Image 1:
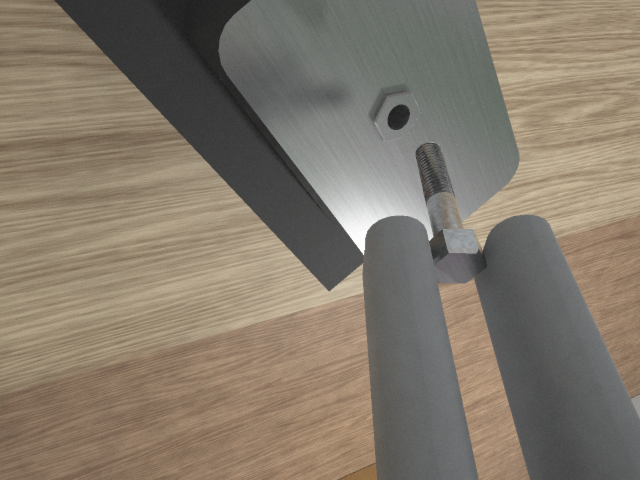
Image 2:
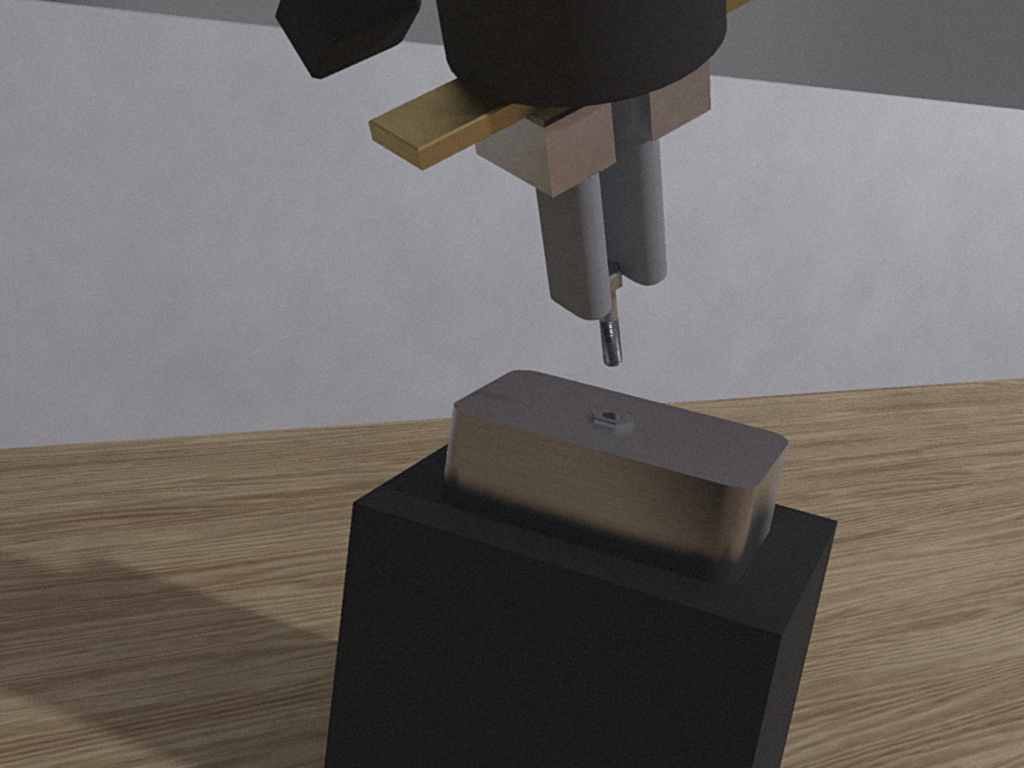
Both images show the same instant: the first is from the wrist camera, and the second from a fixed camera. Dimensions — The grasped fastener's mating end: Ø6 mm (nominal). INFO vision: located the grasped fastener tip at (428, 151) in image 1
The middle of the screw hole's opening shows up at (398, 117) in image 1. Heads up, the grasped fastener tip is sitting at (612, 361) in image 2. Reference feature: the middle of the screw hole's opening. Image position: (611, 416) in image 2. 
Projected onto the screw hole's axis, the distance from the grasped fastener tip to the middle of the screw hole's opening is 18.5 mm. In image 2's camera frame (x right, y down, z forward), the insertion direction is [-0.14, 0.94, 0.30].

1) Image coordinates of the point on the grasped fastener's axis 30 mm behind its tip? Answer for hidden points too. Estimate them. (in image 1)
(452, 248)
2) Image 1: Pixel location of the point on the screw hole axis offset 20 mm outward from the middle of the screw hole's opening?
(447, 147)
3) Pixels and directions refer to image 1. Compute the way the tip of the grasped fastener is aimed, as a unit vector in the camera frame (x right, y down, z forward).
[0.00, -0.71, 0.70]
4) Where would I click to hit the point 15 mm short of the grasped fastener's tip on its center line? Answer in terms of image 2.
(609, 322)
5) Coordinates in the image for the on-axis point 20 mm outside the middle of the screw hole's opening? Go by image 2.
(622, 354)
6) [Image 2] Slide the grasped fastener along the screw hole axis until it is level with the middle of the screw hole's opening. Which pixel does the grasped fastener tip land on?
(603, 418)
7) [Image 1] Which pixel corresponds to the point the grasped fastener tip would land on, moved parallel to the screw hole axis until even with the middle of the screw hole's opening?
(384, 123)
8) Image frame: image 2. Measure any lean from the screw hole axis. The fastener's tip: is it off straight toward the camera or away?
Away, by 26°.
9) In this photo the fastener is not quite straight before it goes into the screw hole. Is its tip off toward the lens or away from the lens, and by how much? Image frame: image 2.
Away from the lens, 26°
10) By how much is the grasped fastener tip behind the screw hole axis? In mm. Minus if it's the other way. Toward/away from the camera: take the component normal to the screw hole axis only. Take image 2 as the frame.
-3
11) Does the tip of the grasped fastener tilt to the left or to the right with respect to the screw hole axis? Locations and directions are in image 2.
Right
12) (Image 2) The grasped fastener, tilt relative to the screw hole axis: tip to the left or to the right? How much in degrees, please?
Right, 11 degrees
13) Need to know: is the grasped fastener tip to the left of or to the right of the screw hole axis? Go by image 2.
Left
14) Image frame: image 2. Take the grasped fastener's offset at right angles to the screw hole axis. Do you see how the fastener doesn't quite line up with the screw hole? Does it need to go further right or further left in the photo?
It needs to go further right.
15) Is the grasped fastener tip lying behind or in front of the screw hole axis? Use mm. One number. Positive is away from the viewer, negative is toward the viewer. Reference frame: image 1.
-3
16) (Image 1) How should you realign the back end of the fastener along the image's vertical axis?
Tilt it up
